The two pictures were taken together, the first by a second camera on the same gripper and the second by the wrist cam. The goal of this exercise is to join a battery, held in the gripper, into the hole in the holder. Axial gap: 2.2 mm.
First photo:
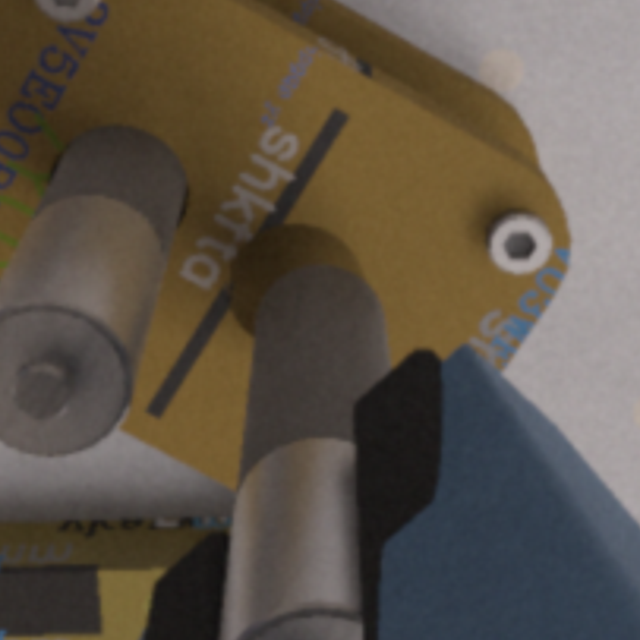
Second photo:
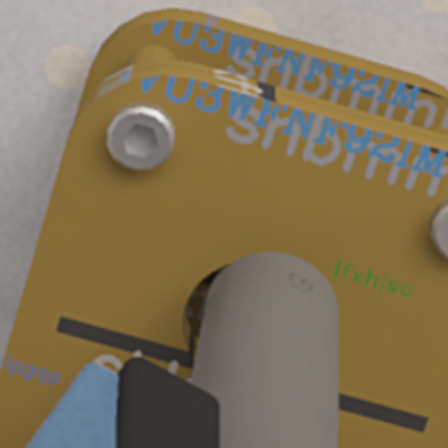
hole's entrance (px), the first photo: [295, 288]
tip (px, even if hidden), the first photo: [320, 324]
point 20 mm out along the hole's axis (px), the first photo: [289, 426]
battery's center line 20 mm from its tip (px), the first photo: [321, 451]
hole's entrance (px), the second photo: [252, 325]
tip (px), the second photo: [272, 310]
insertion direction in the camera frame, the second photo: [0.01, -0.21, 0.98]
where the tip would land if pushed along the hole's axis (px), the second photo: [271, 296]
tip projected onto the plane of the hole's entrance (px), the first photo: [320, 311]
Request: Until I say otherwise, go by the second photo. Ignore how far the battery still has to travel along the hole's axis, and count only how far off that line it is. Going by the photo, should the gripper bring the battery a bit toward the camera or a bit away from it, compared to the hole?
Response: A bit away from the camera, 2.5 mm.
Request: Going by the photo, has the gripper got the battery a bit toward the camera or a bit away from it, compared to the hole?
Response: A bit toward the camera, 2.5 mm.
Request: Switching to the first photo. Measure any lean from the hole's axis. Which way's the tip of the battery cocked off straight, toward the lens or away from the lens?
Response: Away
